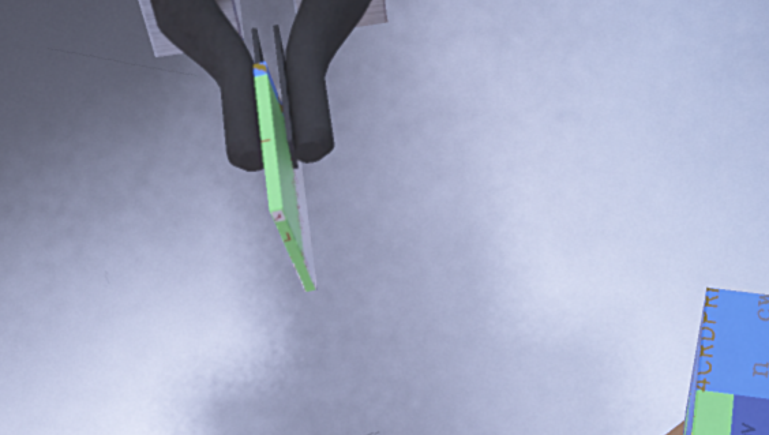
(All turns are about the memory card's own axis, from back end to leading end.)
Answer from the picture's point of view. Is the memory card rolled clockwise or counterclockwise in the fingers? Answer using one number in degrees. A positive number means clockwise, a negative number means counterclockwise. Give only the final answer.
-6
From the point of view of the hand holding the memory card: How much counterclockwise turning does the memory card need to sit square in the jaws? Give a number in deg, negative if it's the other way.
+6
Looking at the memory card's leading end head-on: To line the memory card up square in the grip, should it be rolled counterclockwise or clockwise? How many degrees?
clockwise, 6 deg
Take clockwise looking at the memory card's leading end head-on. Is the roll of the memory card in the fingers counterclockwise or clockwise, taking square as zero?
counterclockwise
